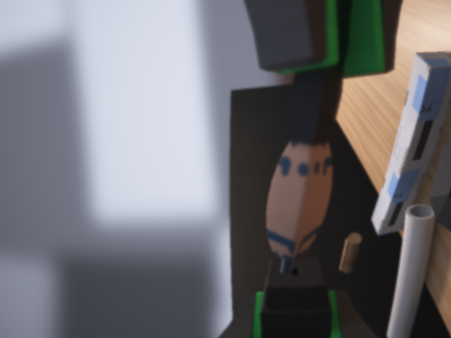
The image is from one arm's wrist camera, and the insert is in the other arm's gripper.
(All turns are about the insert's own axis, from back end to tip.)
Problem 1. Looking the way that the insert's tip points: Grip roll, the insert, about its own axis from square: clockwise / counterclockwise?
Counterclockwise

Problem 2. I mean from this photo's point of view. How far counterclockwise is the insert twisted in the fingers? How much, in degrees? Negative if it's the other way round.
21.2

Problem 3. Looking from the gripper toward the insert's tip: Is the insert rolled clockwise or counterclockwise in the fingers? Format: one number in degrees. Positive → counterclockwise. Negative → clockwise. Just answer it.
21.2

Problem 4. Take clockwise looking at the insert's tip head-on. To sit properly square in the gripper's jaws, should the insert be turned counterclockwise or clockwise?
Counterclockwise
